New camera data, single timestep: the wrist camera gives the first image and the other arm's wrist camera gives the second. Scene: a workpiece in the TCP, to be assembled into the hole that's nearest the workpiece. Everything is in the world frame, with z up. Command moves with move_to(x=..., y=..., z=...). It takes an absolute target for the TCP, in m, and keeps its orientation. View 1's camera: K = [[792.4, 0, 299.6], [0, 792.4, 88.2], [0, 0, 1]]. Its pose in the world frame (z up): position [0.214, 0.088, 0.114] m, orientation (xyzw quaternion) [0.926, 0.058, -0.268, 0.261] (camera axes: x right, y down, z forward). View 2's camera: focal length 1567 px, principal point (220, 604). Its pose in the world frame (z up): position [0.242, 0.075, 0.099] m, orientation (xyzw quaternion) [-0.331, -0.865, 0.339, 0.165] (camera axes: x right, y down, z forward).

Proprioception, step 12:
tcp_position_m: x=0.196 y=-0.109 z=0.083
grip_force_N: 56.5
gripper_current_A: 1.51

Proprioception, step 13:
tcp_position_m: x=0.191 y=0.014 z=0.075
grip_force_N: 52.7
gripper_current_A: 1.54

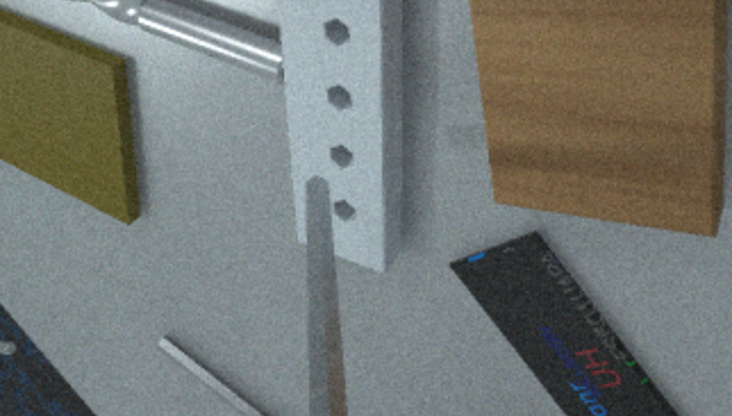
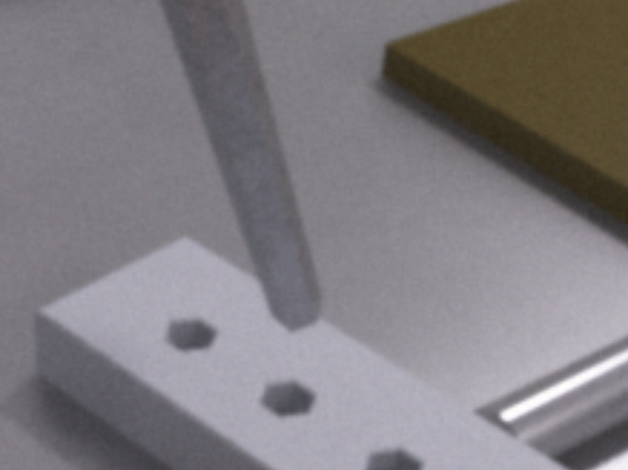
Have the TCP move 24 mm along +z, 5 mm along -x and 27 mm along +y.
move_to(x=0.186, y=0.041, z=0.099)
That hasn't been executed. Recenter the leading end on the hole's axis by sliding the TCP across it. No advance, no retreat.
move_to(x=0.190, y=0.013, z=0.075)
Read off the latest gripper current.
1.54 A
